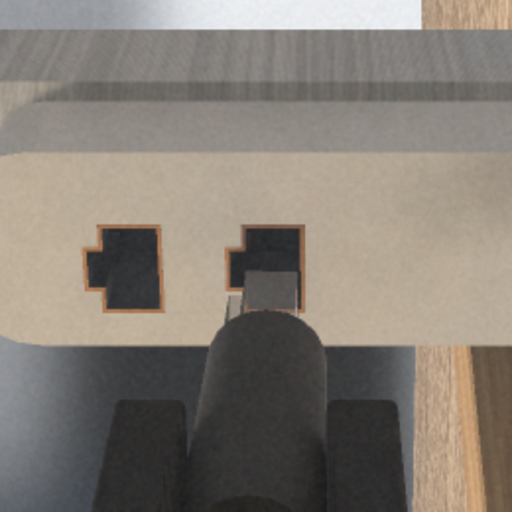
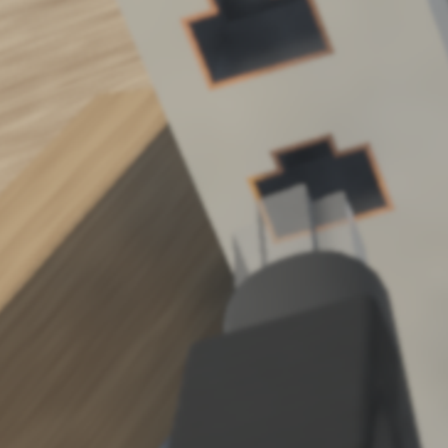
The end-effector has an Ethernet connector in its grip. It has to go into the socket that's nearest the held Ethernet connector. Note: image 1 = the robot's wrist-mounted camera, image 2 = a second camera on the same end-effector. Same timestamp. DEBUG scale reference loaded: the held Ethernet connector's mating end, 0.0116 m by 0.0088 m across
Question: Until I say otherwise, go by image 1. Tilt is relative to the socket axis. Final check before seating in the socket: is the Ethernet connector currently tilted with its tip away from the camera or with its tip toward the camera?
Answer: It is tilted with its tip 8° away from the camera.

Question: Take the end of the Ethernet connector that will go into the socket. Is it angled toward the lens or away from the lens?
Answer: Away from the lens

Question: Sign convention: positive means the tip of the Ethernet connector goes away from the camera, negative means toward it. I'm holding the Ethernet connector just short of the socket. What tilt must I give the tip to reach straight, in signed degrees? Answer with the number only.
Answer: -8

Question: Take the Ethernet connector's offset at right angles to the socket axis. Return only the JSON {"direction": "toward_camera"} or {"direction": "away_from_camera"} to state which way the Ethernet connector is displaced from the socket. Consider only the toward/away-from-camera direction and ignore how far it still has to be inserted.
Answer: {"direction": "away_from_camera"}

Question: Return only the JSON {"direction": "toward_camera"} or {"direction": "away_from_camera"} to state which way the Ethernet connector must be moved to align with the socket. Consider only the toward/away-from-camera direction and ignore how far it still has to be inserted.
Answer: {"direction": "toward_camera"}

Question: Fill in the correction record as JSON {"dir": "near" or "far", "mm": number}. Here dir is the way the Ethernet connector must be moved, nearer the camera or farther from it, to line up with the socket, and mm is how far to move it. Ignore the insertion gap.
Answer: {"dir": "near", "mm": 1.9}
